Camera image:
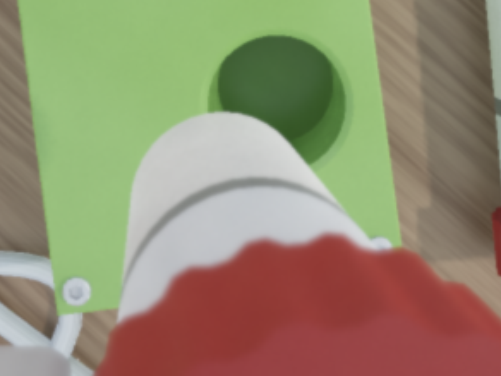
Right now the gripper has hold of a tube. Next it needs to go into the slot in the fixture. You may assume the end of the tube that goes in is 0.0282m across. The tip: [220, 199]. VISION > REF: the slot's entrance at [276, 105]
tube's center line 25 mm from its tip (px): [234, 248]
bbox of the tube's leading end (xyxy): [140, 120, 298, 279]
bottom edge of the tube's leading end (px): [219, 279]
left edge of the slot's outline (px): [206, 105]
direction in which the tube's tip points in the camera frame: [-0.14, 0.01, 0.99]
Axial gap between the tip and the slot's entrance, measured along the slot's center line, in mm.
Can't tell exactly from nearly end-on: about 48 to 68 mm. A look from the side would settle it.
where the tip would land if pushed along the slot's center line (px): [235, 134]
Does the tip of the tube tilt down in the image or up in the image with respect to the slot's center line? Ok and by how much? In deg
up, 0.3 degrees
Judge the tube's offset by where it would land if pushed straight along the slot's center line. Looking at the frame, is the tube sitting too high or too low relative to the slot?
Too low
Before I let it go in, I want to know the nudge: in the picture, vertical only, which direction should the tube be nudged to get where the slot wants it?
Up
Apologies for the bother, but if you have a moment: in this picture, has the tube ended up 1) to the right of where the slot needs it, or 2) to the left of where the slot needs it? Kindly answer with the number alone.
2
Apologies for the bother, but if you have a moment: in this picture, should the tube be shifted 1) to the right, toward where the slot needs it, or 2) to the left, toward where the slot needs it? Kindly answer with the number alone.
1
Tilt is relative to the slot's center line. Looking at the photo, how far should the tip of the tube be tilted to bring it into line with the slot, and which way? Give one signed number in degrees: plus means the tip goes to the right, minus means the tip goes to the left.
7.7°
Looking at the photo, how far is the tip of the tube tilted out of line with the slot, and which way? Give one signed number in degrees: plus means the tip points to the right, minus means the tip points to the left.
-7.7°
